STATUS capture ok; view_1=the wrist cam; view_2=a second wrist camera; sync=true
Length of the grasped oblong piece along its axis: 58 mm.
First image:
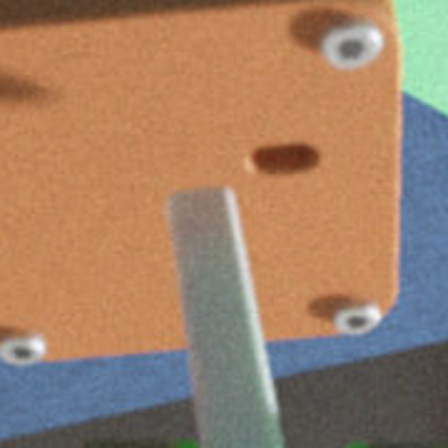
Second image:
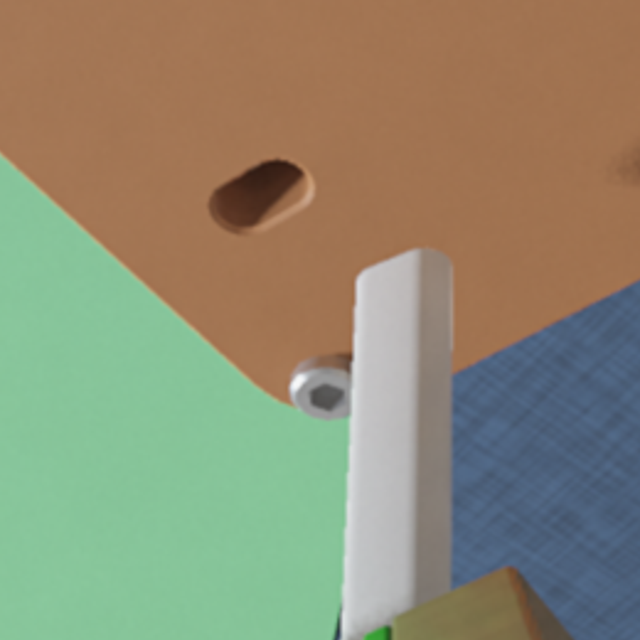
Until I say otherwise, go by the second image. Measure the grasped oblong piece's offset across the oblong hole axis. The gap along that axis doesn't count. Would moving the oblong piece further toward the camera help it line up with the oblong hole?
No
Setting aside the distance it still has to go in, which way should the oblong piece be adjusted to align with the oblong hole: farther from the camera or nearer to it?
Farther
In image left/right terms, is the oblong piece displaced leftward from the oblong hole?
No
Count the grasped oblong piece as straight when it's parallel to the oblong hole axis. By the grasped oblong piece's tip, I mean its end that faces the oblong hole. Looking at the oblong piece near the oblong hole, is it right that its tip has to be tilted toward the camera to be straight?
No
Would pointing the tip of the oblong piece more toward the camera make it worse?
Yes
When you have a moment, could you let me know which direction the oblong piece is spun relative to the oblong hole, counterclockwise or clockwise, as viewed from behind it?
Clockwise
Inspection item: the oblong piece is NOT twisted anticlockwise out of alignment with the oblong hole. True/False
True
